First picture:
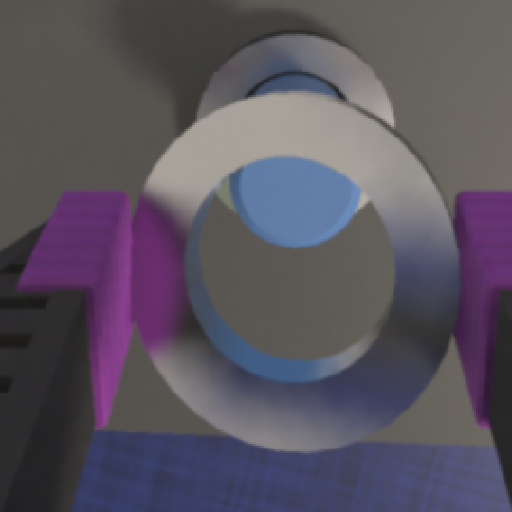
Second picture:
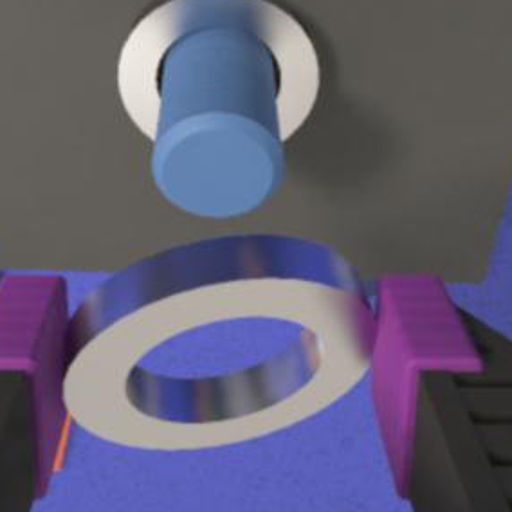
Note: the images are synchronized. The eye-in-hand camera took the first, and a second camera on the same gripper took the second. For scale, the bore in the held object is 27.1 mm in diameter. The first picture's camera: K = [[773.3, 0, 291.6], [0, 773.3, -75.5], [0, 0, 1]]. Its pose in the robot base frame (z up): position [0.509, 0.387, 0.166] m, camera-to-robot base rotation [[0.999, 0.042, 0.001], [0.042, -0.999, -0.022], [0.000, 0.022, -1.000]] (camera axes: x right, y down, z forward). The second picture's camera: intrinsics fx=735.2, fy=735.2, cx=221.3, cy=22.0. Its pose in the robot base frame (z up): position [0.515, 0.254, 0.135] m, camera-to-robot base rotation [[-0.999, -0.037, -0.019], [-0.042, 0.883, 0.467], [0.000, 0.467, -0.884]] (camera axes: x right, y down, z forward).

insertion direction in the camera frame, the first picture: [0.00, -0.02, 1.00]
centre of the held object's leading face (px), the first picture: (296, 252)
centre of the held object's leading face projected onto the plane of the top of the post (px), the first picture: (295, 173)

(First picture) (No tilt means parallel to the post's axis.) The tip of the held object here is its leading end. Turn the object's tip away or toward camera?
toward

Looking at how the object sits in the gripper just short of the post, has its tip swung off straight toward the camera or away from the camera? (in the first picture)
Its tip has swung 10° away from the camera.
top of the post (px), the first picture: (296, 185)
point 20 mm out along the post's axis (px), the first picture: (296, 233)
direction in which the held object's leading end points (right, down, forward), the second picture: [-0.17, -0.60, 0.78]
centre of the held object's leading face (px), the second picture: (217, 328)

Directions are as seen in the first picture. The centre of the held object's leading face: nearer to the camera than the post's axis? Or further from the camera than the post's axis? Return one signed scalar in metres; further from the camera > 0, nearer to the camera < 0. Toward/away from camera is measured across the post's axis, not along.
-0.002

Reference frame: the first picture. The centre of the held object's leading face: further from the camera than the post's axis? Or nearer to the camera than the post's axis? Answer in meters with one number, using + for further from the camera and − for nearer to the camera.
-0.002
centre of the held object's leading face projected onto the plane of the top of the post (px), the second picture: (218, 183)
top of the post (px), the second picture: (217, 174)

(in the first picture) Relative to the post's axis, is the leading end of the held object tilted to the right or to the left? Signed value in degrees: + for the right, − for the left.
10

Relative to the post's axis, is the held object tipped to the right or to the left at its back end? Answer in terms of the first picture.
left
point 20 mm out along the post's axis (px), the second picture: (217, 259)
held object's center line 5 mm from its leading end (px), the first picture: (289, 263)
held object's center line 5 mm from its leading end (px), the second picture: (224, 362)
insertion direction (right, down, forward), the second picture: [0.00, -0.47, 0.88]

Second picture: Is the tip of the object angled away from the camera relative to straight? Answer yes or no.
no
